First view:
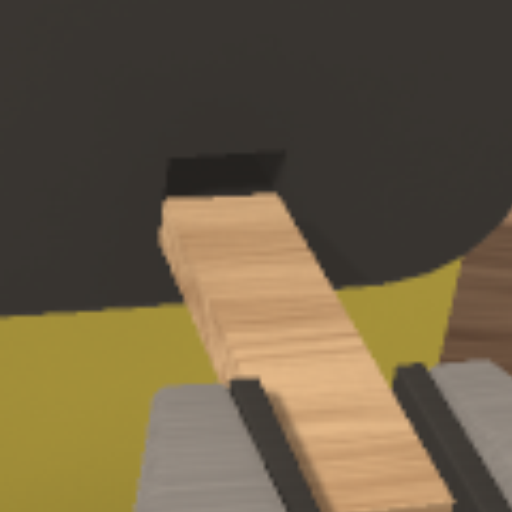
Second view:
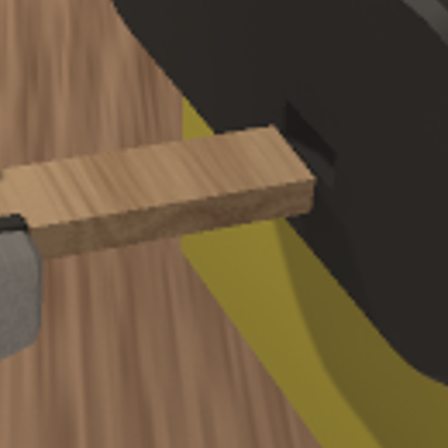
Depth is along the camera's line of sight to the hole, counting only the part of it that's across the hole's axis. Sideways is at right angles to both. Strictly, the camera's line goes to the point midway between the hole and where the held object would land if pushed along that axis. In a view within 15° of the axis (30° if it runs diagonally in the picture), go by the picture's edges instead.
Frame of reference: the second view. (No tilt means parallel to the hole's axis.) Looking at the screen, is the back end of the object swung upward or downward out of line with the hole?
upward
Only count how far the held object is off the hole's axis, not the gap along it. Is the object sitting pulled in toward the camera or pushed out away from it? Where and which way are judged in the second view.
Pushed out away from the camera, 2.3 mm.
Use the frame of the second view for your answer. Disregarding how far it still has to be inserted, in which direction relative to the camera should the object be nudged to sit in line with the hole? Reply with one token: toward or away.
toward
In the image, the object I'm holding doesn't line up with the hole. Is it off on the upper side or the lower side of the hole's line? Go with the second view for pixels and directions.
lower
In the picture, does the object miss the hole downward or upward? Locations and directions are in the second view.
It misses downward in the picture.
